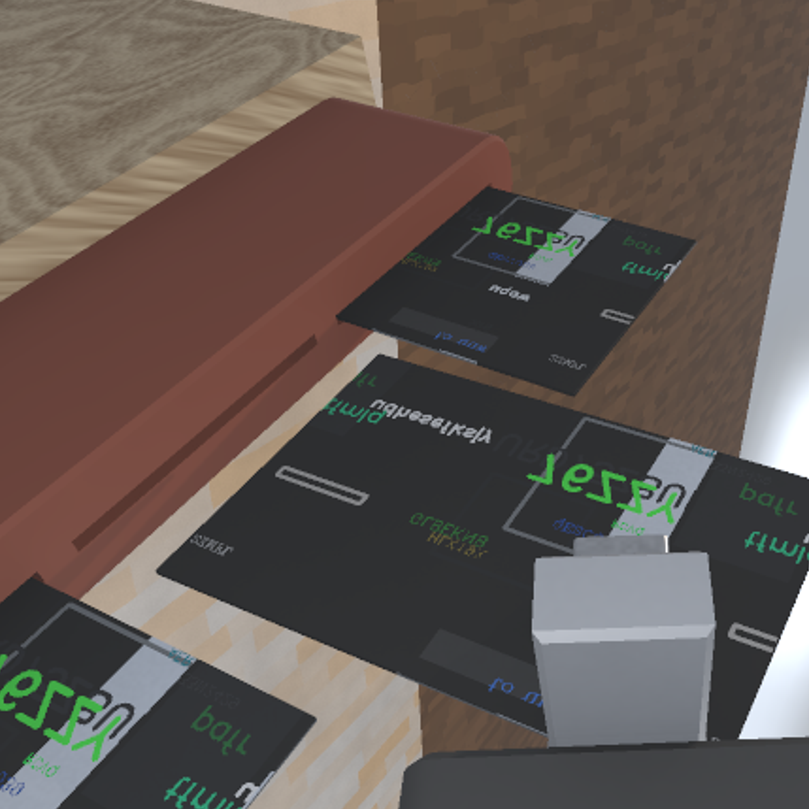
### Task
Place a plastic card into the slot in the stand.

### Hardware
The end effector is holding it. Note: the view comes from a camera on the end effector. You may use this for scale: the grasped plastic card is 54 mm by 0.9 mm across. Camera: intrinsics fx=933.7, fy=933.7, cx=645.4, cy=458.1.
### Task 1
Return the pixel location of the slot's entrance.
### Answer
[208, 431]
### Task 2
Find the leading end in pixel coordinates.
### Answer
[279, 451]
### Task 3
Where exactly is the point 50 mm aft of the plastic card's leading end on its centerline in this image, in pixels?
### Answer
[549, 544]
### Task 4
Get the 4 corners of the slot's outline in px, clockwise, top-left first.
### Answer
[71, 541], [314, 333], [317, 344], [78, 552]
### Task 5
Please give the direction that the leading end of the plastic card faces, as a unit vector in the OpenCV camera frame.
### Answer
[-0.91, -0.27, 0.31]
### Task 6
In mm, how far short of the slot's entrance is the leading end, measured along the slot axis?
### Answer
16.2 mm
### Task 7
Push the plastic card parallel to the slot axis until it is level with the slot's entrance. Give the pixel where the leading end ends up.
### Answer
[204, 421]
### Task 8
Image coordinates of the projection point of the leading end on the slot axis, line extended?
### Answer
[283, 460]
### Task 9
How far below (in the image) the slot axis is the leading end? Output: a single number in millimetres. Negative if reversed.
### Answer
-1.2
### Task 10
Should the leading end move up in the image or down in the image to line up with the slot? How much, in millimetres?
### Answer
Down, 1.2 mm
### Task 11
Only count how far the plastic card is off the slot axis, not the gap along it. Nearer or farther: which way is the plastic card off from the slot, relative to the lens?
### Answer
Nearer
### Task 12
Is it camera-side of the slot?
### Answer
Yes.
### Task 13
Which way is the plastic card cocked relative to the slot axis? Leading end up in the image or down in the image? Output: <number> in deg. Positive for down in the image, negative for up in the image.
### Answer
2
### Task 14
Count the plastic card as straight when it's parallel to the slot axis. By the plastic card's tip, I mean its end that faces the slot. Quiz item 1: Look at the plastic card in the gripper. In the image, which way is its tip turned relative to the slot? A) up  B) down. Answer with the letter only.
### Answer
B
